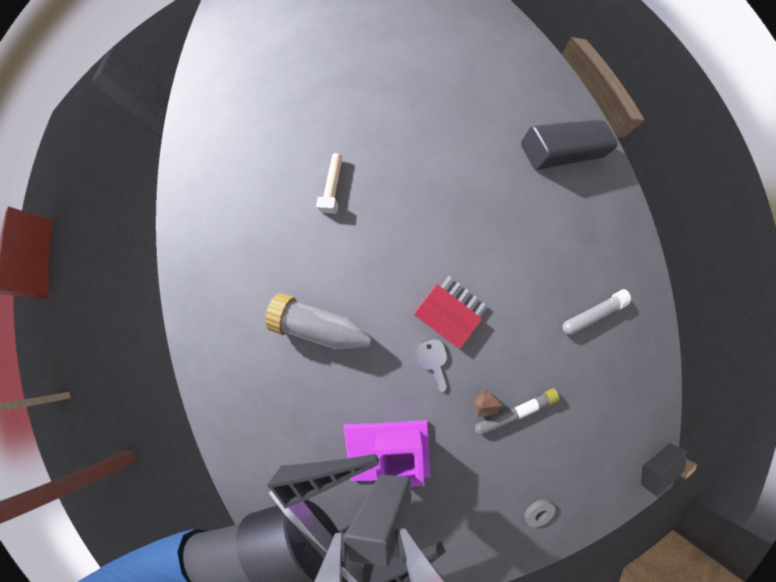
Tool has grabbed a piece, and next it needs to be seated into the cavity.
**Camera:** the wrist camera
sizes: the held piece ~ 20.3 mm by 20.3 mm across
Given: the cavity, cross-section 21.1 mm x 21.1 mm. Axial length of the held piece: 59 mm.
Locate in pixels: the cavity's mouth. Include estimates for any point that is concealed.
[399, 468]
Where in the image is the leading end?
[395, 487]
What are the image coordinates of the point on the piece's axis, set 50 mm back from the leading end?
[371, 540]
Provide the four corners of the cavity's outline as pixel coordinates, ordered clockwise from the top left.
[382, 456], [414, 454], [416, 480], [384, 482]
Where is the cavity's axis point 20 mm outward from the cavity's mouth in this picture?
[399, 484]
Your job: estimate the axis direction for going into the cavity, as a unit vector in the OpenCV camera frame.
[0.04, 0.08, 1.00]
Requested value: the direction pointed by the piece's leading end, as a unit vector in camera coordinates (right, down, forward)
[0.24, 0.07, 0.97]
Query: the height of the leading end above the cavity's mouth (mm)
17.1 mm
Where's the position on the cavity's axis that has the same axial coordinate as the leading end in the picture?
[399, 482]
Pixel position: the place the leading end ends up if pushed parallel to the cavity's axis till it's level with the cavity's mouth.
[395, 474]
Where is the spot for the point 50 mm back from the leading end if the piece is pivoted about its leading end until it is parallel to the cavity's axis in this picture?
[392, 541]
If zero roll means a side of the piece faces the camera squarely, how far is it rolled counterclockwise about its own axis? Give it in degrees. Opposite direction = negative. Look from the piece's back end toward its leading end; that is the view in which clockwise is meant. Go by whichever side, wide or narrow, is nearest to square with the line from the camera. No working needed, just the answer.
19
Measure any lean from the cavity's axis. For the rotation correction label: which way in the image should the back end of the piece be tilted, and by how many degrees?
Right, 11°
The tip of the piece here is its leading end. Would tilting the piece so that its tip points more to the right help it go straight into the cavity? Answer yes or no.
no
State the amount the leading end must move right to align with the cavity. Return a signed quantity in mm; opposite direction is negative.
2.4
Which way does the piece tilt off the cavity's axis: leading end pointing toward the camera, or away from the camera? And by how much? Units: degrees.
Toward, 1°
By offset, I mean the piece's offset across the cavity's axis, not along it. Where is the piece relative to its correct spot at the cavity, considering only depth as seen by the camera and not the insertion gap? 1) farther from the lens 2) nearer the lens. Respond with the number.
1
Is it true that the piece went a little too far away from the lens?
Yes
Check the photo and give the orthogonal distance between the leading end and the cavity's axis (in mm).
5.1 mm
